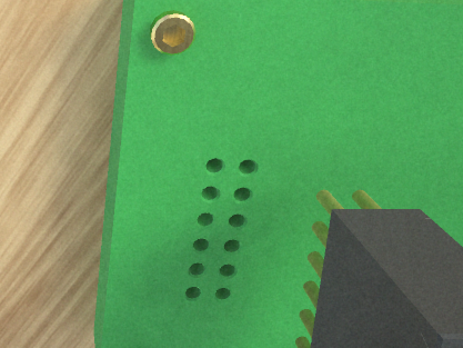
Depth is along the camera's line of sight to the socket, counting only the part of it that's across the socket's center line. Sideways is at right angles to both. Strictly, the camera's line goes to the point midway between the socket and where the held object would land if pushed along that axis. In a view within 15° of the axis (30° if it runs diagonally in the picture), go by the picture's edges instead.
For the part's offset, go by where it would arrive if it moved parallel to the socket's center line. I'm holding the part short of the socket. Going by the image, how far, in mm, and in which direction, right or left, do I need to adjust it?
12.2 mm, left

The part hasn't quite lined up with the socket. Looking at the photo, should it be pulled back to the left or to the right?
It should be pulled back to the left.

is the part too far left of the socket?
no

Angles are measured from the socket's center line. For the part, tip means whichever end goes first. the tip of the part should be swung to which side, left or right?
right

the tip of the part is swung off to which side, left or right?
left

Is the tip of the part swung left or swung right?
It's swung left.

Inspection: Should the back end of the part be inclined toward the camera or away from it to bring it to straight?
The back end should be inclined 4° away from the camera.

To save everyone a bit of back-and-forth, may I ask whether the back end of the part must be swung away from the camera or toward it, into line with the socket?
Away

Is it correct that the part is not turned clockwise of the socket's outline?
Yes

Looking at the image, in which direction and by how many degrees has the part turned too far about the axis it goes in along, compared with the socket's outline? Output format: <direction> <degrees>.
counterclockwise 2
